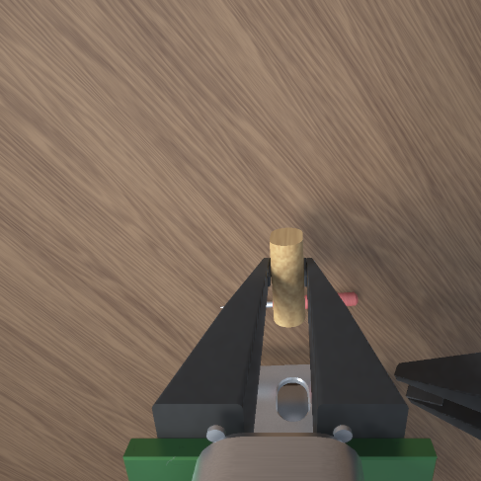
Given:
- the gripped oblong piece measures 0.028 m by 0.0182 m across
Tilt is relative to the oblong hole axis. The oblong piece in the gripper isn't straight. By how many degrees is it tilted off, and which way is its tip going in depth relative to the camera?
7°, tip toward the camera
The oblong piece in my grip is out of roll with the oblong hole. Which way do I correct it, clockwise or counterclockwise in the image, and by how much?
Counterclockwise, by 3°.
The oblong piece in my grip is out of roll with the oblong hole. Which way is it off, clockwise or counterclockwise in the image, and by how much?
Clockwise, by 3°.
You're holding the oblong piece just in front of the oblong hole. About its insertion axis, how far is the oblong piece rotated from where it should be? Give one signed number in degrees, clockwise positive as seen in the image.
+3°
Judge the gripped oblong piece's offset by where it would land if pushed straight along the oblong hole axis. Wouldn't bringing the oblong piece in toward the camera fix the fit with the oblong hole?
No
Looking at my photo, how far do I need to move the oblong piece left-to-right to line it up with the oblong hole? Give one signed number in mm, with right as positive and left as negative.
+2 mm
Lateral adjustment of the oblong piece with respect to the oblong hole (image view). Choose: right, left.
Right
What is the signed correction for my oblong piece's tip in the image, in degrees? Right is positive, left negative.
-2°
